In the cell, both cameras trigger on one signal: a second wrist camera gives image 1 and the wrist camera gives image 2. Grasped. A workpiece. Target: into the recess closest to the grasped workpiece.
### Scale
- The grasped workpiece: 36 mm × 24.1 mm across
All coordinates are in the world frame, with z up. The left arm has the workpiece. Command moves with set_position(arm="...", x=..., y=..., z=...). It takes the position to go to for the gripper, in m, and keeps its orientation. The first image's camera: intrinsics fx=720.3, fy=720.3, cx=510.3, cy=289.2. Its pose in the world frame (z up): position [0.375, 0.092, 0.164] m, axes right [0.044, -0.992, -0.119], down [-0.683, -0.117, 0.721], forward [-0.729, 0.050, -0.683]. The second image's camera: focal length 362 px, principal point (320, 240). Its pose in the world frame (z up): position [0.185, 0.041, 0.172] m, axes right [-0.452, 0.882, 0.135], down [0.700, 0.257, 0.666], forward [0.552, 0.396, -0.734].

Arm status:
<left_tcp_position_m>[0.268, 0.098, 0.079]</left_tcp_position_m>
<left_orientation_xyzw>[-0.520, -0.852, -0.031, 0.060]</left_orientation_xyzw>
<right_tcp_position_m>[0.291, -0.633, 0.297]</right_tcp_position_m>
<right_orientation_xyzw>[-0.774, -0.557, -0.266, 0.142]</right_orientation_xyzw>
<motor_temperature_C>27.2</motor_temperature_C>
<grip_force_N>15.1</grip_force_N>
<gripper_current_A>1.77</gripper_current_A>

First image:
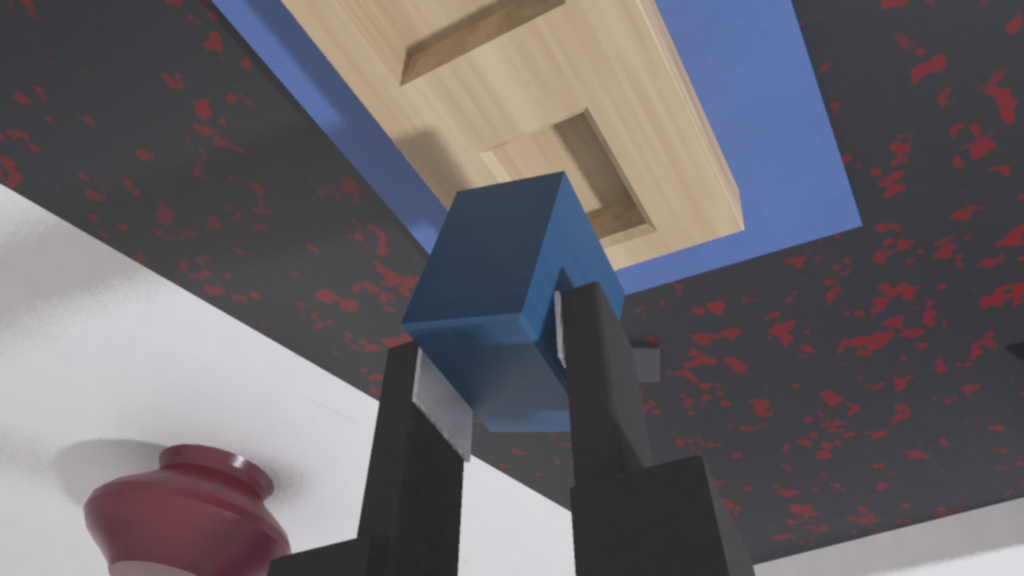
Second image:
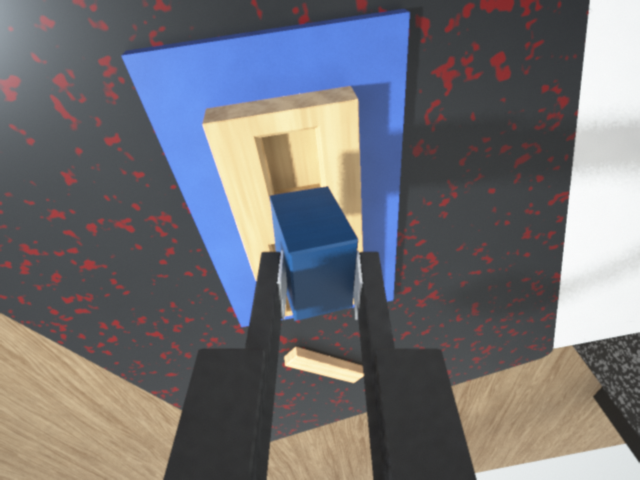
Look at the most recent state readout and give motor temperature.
27.2 C
